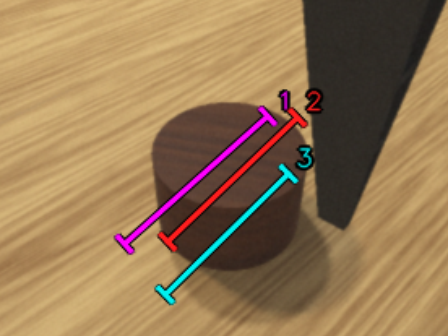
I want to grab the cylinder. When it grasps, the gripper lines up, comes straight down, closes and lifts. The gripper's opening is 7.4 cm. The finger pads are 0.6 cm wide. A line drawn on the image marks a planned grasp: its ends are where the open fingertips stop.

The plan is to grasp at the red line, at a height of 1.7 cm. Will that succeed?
Yes.
